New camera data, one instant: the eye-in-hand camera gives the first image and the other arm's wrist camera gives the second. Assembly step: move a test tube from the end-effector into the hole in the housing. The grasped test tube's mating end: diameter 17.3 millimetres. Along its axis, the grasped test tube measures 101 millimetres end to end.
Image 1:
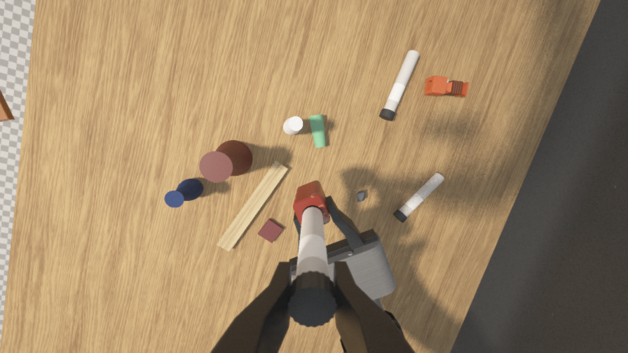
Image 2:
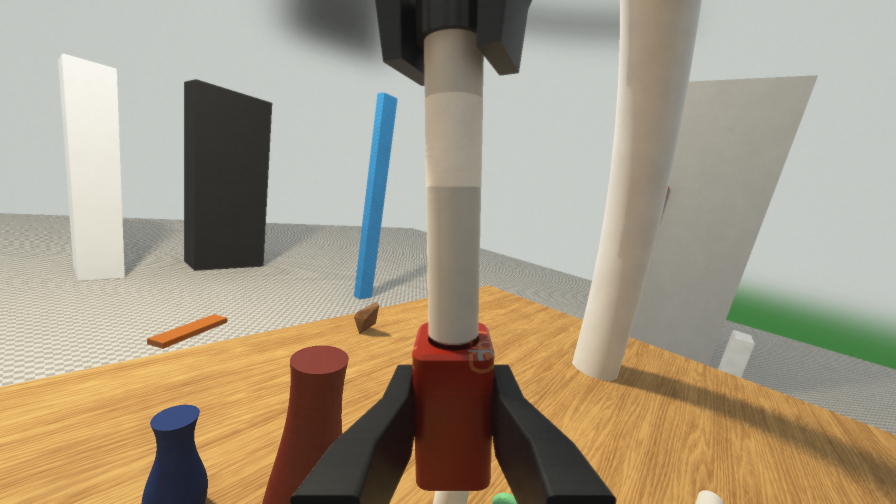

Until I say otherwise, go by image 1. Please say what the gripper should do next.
It's lined up and straight, so slide it straight in.
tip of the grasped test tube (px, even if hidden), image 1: (312,216)
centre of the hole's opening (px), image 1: (312,214)
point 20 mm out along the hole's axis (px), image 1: (312,224)
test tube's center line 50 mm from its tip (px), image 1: (312,246)
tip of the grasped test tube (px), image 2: (453,334)
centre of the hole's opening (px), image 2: (453,338)
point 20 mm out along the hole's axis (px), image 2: (453,283)
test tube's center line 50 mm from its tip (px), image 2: (453,186)
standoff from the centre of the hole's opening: 2 mm
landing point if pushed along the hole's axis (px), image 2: (453,338)
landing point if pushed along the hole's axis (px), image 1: (312,215)
